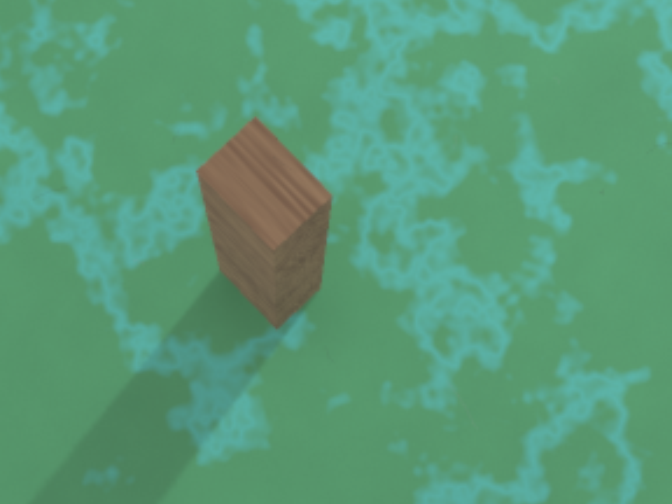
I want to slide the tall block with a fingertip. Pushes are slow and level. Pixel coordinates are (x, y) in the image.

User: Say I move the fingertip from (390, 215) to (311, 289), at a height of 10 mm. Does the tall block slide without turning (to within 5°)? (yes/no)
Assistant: no
